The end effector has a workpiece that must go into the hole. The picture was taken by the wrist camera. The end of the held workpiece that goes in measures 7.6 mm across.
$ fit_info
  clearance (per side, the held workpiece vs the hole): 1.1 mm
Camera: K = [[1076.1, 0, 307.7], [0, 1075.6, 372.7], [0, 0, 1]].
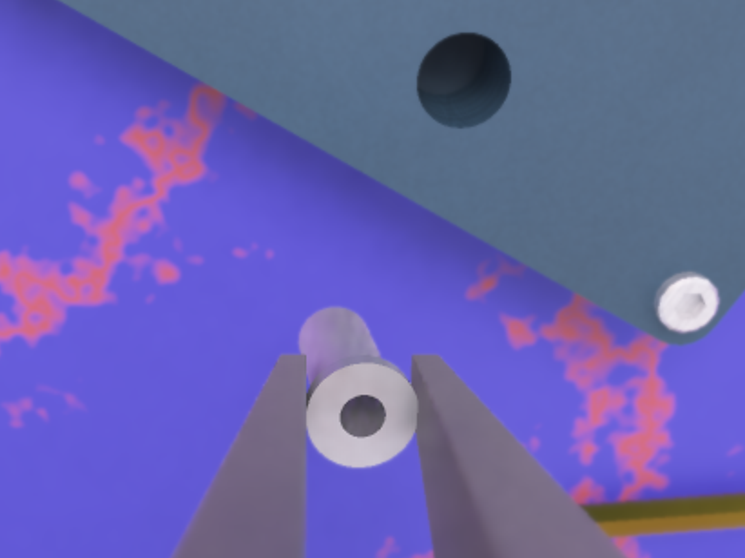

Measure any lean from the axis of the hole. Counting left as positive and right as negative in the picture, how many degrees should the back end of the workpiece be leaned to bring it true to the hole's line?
6°
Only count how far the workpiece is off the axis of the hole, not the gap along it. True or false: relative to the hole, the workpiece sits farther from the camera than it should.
True
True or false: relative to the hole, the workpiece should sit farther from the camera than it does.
False
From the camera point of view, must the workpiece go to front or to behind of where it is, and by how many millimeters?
To front, 19.6 mm
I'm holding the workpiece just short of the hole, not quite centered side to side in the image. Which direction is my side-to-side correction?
Rightward.
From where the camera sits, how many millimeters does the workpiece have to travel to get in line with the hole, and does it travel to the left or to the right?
21.1 mm, to the right
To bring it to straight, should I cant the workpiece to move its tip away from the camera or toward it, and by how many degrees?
Tip toward the camera, 3°
